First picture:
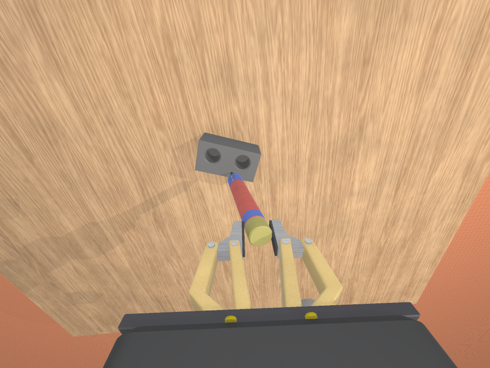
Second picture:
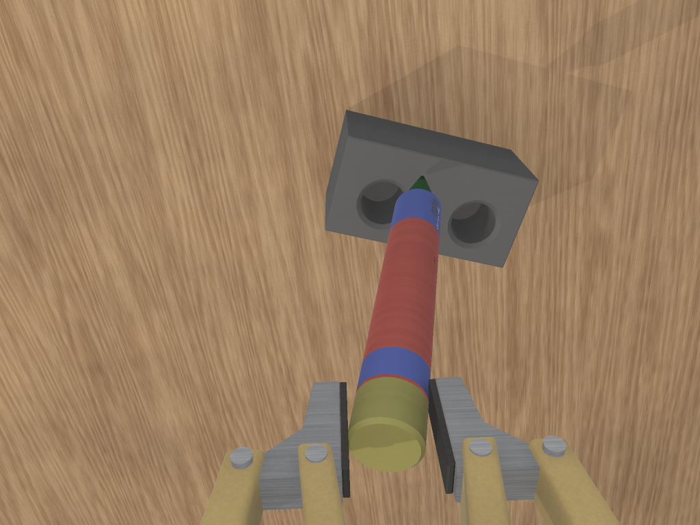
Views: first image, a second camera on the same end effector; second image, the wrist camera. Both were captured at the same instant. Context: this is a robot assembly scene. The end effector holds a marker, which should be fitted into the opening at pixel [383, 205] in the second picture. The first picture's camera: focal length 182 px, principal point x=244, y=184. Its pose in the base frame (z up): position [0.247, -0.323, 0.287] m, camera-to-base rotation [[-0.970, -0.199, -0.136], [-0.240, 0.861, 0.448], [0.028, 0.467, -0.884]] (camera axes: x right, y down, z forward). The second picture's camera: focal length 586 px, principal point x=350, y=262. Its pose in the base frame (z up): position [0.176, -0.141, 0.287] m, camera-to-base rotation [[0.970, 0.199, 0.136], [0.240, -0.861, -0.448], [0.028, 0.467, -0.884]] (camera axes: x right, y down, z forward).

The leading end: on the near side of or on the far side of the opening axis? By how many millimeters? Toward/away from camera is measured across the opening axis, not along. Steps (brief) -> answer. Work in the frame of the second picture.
The second picture: leading end at x=422, y=177, opening at x=383, y=205
The first picture: leading end at x=231, y=172, opening at x=242, y=162
Let g be the gap along the axis, d the offset away from the second picture's camera, and s the offset to the right in the second picture
s ≈ 19.4 mm
In the second picture it looks -8.1 mm out along the axis: 0.39 g + 0.92 d - 0.09 s = -8.1
In the first picture it looks 13.0 mm out along the axis: 0.36 g - 0.9 d + 0.26 s = 13.0
Solving: g = 2.3 mm, d = -7.9 mm
=> 7.9 mm to the near side
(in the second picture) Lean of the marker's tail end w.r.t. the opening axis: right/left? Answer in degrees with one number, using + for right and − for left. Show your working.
Leading end at x=422, y=177
50 mm back along its center line: x=414, y=236
If it were straight, that would be at x=441, y=225
The difference has a component of 29.1 px left
At about 2.83 px/mm, that's 29.1 / 2.83 = 10.3 mm
Its tail end leans asin(10.3 / 50) = 12° that way, so its leading end points right
=> -12
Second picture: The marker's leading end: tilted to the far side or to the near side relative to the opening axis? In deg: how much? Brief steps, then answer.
Leading end at x=422, y=177
50 mm back along its center line: x=414, y=236
If it were straight, that would be at x=441, y=225
The difference has a component of 3.7 px to the far side
At about 2.51 px/mm, that's 3.7 / 2.51 = 1.5 mm
Its tail end leans asin(1.5 / 50) = 2° that way, so its leading end points to the near side
=> 2° to the near side
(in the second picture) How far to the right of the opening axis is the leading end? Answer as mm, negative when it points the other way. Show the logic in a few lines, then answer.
Leading end at x=422, y=177, opening at x=383, y=205
Gap along the axis ≈ 2.5 mm
Pushed straight in, it lands at x=421, y=175
Its miss has a component of 44.6 px right
Scale that way ≈ 2.3 px/mm
Offset = 44.6 / 2.3 = 19.4 mm
=> 19.4
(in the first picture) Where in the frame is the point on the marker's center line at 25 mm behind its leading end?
x=234, y=178
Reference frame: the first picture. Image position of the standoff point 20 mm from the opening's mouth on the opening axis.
x=242, y=168
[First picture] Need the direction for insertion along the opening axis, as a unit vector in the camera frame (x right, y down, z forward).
[-0.03, -0.47, 0.88]
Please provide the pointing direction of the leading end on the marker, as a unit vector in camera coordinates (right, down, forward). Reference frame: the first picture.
[-0.21, -0.37, 0.90]
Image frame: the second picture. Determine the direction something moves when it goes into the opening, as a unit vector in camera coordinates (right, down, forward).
[-0.03, -0.47, 0.88]
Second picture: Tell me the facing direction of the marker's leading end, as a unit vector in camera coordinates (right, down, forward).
[0.16, -0.54, 0.83]
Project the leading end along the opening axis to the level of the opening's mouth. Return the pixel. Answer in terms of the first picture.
x=231, y=171
